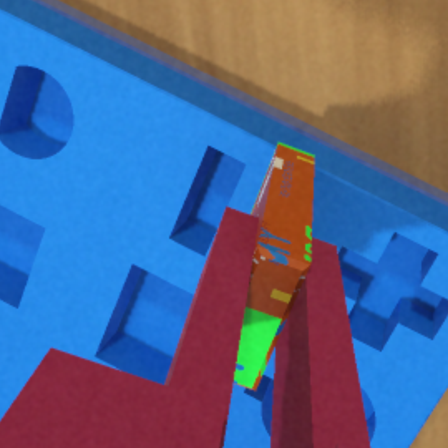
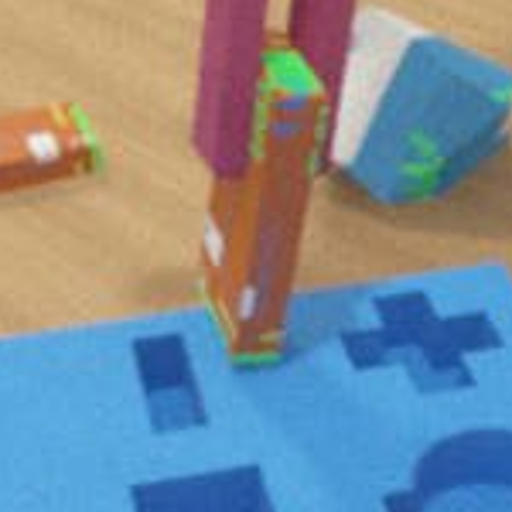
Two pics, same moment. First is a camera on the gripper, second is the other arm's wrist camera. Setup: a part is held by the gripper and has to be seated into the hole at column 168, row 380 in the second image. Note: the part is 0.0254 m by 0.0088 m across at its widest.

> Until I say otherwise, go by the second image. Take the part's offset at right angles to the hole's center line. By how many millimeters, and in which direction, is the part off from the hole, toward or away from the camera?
13 mm away from the camera
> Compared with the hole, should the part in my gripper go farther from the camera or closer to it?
It should go closer to the camera.
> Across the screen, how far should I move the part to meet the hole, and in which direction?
13 mm to the left
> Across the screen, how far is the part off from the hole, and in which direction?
13 mm to the right
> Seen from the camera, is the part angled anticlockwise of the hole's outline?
Yes
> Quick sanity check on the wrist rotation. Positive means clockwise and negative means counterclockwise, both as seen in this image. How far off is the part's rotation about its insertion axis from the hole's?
-3°
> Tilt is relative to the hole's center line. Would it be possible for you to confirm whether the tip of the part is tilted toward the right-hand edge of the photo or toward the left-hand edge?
It is tilted toward the left-hand edge.
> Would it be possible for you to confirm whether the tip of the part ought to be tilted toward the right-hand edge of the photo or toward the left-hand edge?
It ought to be tilted toward the right-hand edge.
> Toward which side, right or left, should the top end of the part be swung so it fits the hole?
left
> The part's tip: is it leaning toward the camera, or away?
toward
